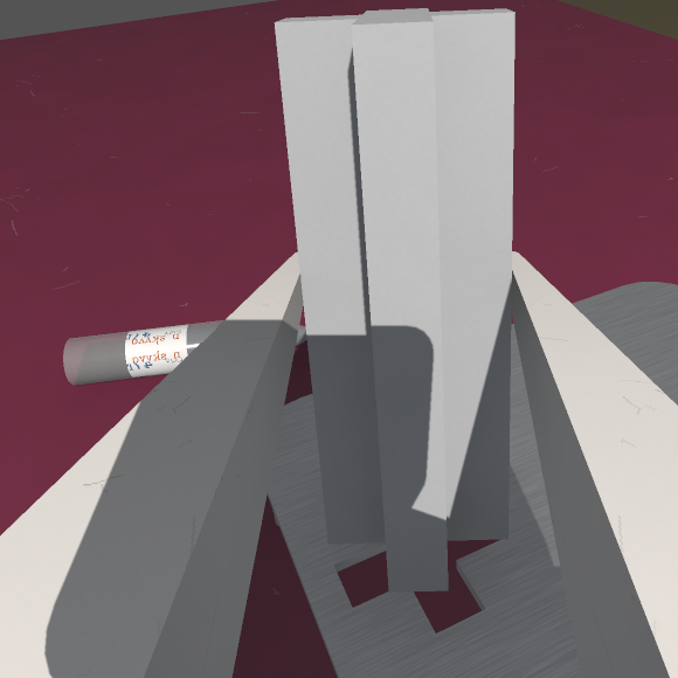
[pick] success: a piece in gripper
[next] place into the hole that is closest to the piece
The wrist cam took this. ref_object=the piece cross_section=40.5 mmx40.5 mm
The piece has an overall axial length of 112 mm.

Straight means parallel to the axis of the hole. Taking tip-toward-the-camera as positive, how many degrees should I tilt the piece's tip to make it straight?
-10 degrees
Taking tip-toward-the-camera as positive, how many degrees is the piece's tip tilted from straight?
10 degrees
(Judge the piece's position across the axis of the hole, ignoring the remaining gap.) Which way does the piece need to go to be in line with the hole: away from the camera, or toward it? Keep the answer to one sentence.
It needs to go away from the camera.
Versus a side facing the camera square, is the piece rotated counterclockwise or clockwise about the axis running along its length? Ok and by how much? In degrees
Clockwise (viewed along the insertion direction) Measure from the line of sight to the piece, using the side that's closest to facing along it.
clockwise, 1°
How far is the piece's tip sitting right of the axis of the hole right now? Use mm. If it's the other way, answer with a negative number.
-0.2
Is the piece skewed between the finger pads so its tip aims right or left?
right
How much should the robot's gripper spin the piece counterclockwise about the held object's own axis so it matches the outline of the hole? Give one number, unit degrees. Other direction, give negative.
25
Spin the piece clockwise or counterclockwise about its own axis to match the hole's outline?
counterclockwise
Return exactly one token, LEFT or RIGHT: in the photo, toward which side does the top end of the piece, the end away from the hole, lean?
RIGHT
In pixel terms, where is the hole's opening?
(420, 550)
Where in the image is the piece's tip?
(417, 522)
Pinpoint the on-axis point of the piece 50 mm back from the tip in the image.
(409, 330)
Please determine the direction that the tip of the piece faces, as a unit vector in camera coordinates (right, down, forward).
[0.04, 0.93, 0.37]
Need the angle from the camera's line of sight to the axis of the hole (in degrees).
37°
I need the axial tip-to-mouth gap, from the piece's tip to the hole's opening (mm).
12.8 mm
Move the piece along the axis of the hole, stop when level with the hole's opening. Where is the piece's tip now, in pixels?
(420, 557)
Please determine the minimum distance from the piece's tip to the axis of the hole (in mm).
1.9 mm
